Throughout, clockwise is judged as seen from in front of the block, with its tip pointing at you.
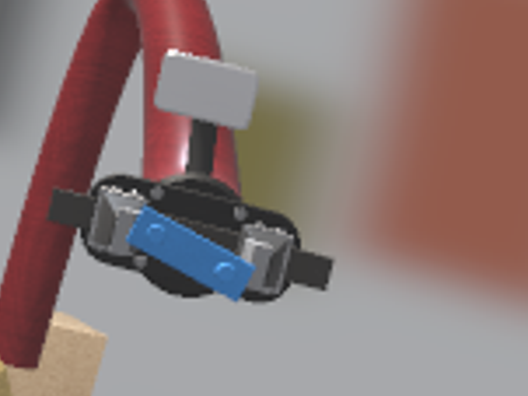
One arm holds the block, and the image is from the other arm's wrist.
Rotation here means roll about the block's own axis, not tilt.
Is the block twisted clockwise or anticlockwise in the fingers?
clockwise
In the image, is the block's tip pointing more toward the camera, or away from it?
toward
